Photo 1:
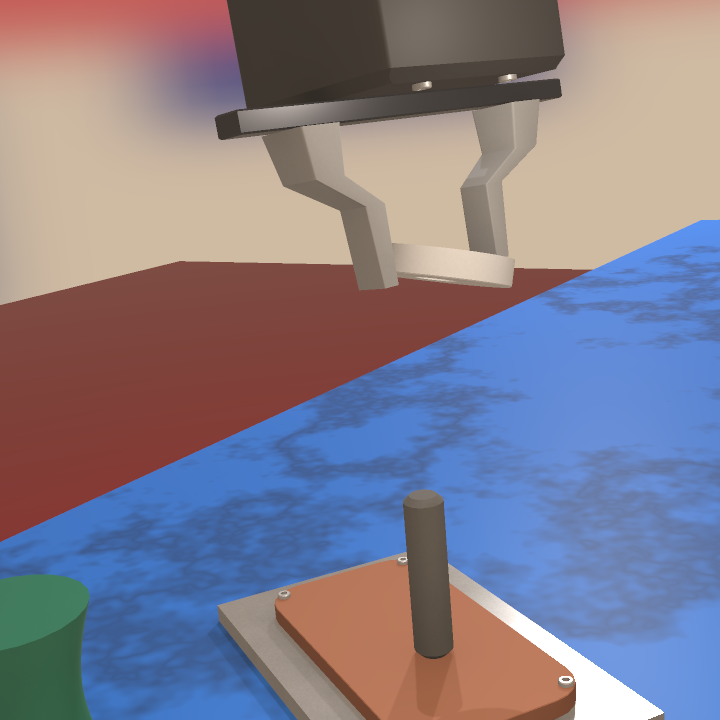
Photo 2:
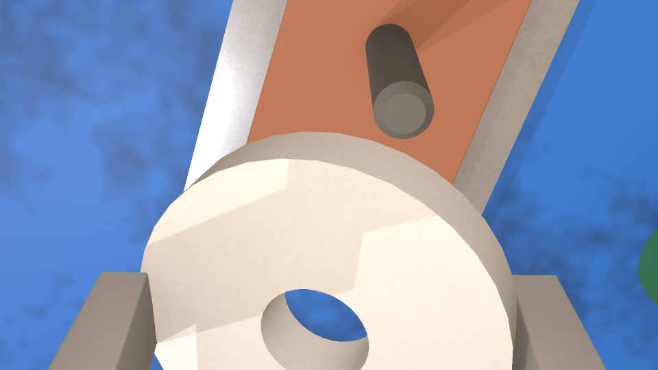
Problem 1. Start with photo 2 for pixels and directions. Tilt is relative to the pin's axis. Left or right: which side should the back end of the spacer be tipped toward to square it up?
Right
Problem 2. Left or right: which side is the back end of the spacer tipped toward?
Left
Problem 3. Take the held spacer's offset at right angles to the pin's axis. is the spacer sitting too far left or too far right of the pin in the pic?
too far left
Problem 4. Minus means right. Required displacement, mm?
-13 mm
